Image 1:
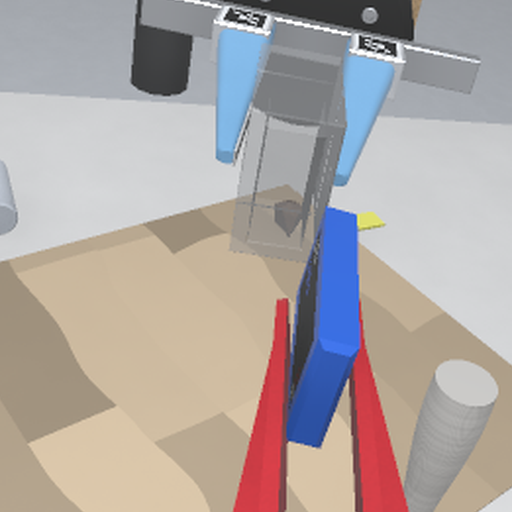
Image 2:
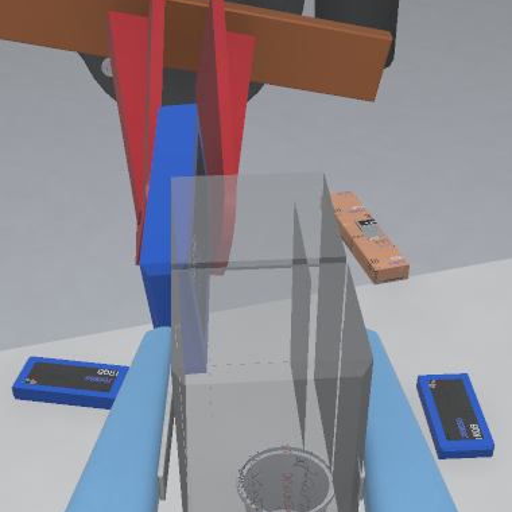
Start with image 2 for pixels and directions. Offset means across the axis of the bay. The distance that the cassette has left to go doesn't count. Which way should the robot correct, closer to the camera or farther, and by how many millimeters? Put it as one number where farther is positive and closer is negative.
-10 mm
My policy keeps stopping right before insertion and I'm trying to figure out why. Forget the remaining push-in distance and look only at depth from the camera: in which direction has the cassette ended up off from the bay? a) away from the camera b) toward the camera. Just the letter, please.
a
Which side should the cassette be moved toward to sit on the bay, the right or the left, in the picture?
right
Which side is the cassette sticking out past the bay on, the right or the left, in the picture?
left
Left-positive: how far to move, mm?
-11 mm
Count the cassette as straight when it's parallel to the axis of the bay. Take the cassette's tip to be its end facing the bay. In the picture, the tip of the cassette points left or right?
left
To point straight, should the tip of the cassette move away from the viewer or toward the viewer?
toward
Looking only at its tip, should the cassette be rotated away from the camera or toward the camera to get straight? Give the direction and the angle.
Toward the camera, 3.9°
